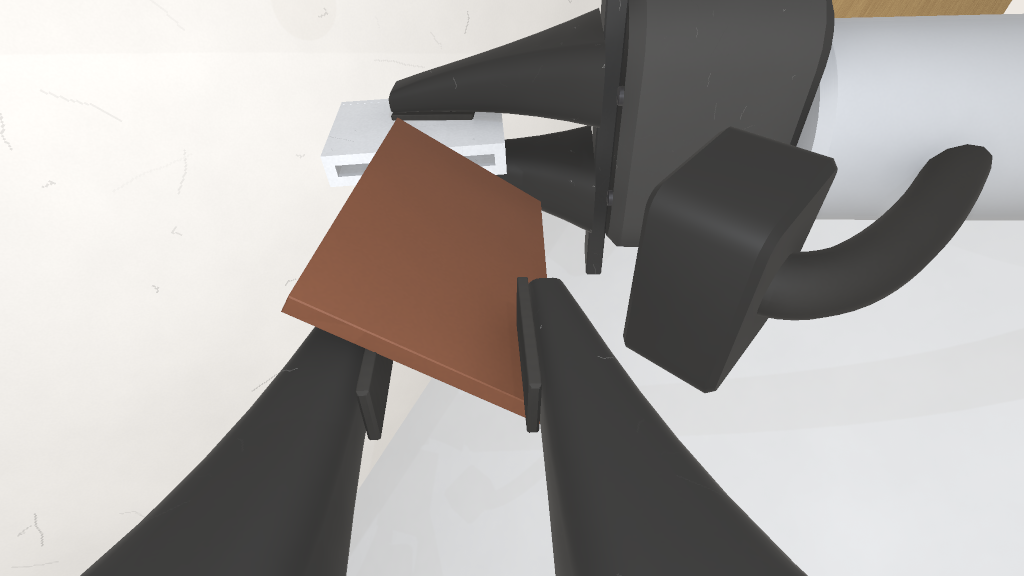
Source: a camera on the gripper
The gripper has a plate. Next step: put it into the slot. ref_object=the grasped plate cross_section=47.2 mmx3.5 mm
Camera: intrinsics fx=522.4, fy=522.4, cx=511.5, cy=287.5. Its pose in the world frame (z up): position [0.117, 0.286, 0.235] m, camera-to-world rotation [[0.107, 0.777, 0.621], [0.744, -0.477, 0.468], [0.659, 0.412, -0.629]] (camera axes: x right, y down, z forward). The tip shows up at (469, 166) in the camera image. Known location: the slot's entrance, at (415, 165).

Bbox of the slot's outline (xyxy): [334, 153, 495, 177]
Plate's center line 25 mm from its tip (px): (462, 204)
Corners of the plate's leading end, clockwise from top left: (397, 117), (540, 201), (534, 210), (392, 127)
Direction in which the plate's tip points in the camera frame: [0.01, -0.57, 0.82]
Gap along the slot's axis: 6 mm
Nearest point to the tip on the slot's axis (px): (414, 176)
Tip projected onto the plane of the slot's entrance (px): (469, 155)
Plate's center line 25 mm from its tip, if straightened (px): (470, 217)

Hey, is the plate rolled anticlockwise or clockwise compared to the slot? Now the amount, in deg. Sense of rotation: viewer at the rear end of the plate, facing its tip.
35.0 degrees clockwise

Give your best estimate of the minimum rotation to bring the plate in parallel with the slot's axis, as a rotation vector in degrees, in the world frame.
[-3, 7, 6]

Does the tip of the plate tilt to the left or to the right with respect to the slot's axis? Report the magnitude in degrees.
5.3 degrees right

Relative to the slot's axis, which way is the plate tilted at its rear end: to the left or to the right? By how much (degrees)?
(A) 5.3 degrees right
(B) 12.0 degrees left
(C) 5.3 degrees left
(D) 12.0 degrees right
C

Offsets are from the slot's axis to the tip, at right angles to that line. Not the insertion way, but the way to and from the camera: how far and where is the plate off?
5 mm too close to the camera

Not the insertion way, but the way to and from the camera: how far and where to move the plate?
5 mm farther from the camera

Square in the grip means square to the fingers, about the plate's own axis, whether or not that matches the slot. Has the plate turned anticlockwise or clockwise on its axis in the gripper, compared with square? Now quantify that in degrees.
32.0 degrees clockwise

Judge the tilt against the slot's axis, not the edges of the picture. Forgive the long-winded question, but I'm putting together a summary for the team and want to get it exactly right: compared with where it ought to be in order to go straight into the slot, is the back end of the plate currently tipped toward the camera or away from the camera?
Toward

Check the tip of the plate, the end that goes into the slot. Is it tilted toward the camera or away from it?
Away from it

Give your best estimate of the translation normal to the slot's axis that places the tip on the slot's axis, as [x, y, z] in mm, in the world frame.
[1.2, -12.8, -10.3]

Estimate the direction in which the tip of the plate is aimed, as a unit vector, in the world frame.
[0.06, 0.66, -0.75]
